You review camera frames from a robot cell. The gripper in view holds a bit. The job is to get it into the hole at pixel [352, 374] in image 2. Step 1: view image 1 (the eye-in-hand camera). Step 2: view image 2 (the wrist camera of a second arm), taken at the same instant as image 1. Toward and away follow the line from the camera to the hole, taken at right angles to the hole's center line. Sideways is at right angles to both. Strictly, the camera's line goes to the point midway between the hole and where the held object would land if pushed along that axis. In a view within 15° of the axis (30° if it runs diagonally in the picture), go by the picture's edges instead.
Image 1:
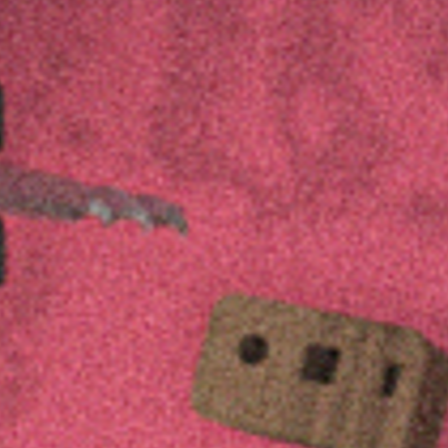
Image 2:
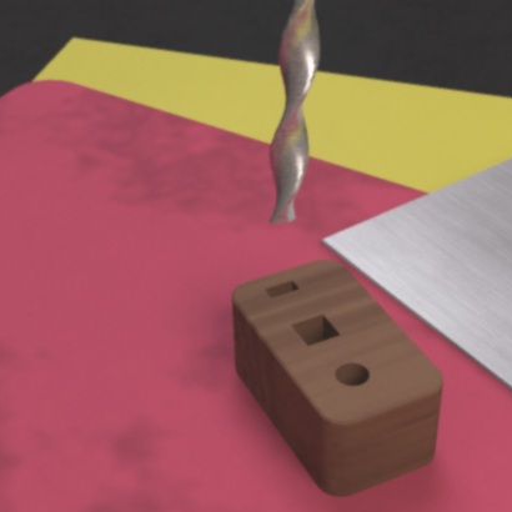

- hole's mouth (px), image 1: (252, 349)
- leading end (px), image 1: (179, 220)
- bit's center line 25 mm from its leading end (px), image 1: (128, 211)
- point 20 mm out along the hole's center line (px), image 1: (212, 329)
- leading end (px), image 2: (282, 219)
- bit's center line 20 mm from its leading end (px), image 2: (293, 113)
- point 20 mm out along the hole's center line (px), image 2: (355, 303)
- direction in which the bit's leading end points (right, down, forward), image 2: [-0.12, 0.89, 0.44]
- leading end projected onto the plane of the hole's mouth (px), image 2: (284, 395)
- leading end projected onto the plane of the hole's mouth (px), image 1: (274, 281)
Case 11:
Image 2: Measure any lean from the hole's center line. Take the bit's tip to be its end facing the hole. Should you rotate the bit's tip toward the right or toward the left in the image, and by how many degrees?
Toward the right, 5°
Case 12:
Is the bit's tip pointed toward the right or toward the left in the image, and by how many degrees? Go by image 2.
Toward the left, 5°
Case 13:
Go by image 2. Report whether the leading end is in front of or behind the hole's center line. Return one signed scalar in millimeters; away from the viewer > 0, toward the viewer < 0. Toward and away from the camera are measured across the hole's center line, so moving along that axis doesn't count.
-7.0
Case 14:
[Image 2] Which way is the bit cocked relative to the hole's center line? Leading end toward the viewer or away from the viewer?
toward
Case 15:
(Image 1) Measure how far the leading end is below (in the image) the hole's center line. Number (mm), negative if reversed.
-15.9
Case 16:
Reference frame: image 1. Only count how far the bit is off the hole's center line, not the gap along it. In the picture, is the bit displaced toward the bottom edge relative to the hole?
No
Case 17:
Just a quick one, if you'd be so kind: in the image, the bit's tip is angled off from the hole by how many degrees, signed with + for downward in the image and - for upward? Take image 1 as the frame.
-9°
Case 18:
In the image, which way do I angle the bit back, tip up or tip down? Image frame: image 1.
Tip down
